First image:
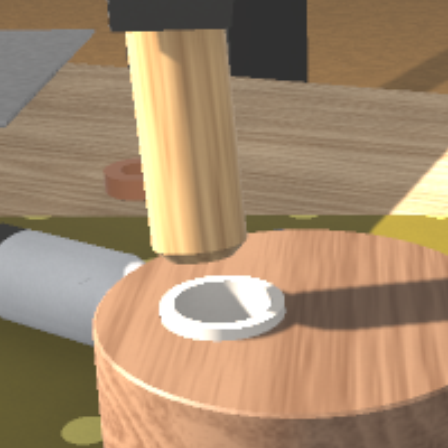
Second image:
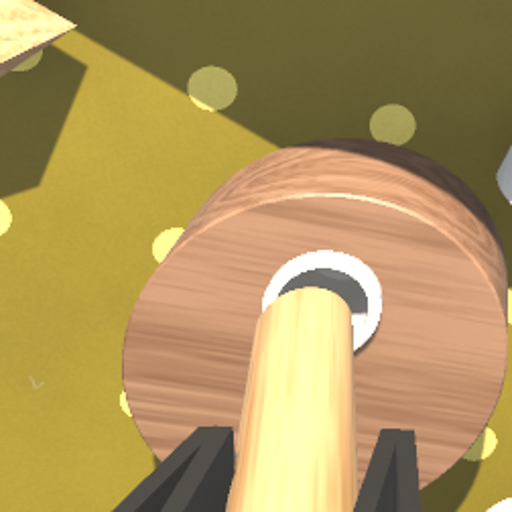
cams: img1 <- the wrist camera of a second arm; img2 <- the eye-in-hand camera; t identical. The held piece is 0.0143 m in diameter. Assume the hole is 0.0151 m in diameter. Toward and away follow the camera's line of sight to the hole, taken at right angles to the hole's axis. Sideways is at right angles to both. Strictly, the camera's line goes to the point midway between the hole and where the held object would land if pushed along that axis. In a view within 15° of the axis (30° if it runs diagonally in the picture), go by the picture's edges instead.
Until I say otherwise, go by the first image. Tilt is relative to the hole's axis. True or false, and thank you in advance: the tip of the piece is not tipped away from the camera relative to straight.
True
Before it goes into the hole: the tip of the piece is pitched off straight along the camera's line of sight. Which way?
Toward the lens
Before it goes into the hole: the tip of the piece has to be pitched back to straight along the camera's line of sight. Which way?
Away from the lens
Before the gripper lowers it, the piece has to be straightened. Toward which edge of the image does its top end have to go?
Right
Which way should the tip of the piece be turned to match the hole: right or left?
Left
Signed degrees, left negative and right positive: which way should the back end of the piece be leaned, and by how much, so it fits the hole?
+4°
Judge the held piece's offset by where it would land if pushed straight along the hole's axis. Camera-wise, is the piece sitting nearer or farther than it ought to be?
nearer
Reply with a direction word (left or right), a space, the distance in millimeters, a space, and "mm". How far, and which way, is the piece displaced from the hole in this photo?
left 2.8 mm
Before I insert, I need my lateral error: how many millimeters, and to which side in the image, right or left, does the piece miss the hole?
2.8 mm, left
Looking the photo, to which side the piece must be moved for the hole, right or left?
Right
